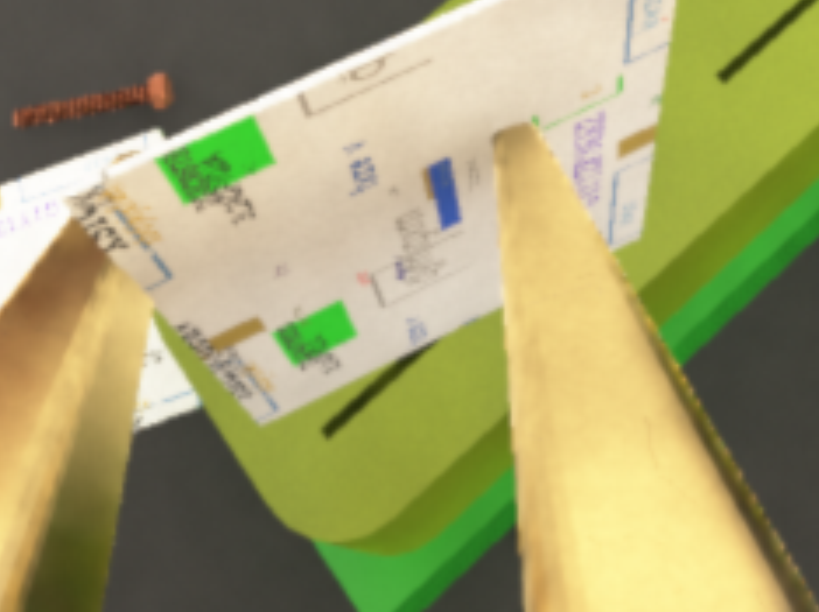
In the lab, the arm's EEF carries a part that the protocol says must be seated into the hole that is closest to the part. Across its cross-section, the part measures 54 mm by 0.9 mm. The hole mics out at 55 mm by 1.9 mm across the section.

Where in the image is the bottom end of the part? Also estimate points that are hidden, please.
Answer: (454,326)
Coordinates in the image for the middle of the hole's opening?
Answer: (474,299)
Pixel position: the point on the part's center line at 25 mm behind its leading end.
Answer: (440,270)
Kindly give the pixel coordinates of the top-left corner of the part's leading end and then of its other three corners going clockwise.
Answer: (268,414), (627,236), (631,242), (271,421)
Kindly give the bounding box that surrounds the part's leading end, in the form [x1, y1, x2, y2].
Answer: [268, 236, 631, 421]
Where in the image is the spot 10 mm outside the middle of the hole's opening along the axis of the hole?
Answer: (464,284)
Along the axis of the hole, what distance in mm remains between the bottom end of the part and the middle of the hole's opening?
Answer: Can't tell exactly when looking along the axis: about 0 to 21 mm. A side view would help.
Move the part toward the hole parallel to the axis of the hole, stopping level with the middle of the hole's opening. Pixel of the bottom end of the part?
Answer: (473,351)
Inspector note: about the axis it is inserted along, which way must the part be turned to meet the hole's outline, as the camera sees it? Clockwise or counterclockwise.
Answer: counterclockwise
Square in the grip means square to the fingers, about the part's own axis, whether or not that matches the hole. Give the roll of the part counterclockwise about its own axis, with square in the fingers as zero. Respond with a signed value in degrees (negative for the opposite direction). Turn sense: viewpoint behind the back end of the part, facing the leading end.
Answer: 22
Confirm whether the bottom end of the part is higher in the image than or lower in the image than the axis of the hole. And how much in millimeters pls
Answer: 6.9 mm lower
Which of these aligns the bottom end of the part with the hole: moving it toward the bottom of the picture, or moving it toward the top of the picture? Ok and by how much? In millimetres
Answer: 6.9 mm up
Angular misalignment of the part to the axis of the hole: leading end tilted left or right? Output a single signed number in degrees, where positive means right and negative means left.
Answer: -5
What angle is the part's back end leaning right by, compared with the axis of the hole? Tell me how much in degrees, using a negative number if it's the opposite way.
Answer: 5
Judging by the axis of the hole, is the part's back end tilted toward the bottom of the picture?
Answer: No
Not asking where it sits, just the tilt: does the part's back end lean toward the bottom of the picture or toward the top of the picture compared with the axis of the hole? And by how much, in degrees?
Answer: 4° up
